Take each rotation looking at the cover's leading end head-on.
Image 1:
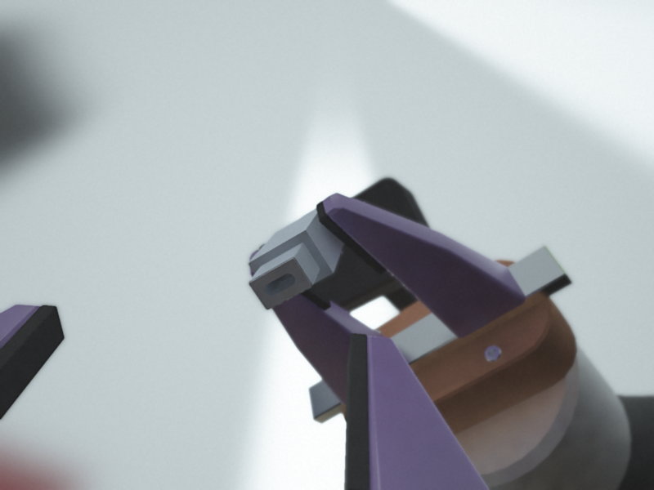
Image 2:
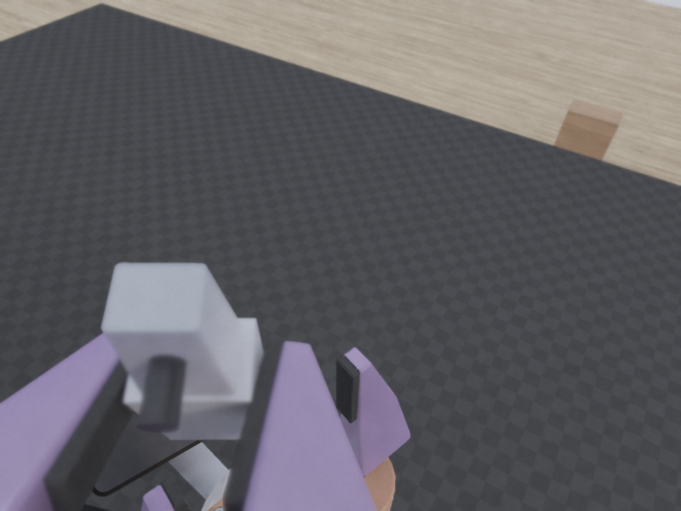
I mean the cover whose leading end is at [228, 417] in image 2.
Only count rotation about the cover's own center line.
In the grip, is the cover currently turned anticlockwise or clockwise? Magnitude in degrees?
6° clockwise
